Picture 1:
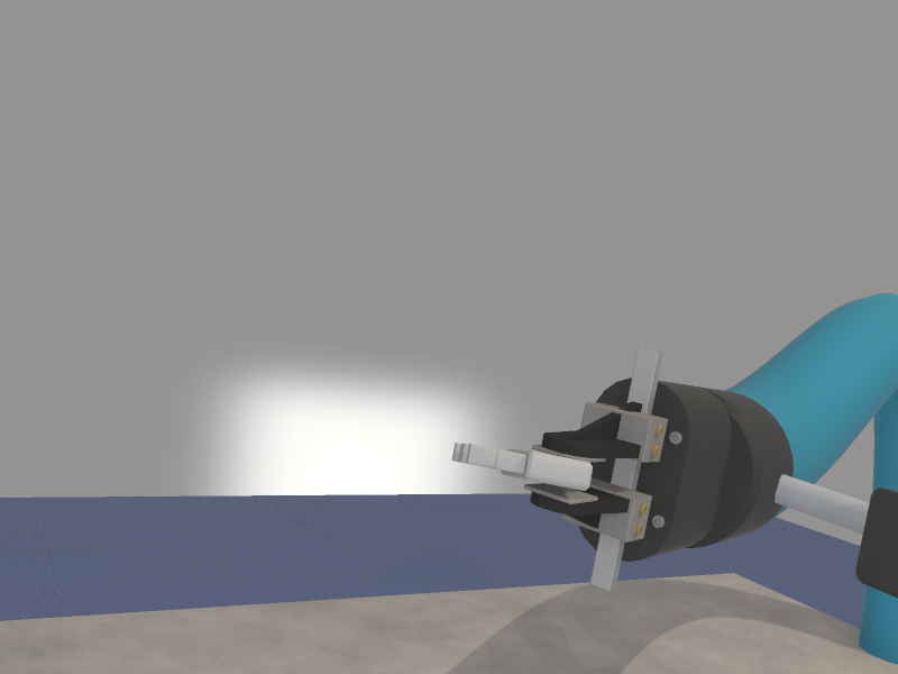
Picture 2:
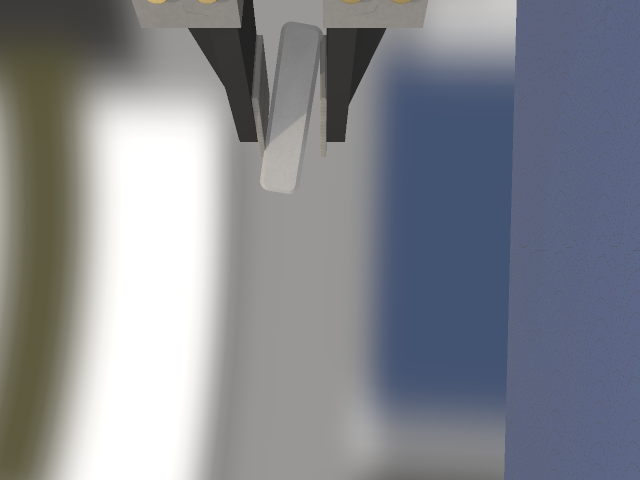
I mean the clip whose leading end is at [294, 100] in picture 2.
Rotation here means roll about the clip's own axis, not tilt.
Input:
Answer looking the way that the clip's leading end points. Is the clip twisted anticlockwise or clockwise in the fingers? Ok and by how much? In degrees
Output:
10 deg clockwise
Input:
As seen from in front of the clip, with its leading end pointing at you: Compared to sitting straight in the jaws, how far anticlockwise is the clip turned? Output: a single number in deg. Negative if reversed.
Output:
10
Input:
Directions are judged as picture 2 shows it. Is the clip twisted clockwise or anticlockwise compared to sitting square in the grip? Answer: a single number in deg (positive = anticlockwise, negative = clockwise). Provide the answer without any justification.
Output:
-10
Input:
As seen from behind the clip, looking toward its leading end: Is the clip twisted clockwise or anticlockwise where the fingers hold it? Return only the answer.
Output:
Clockwise
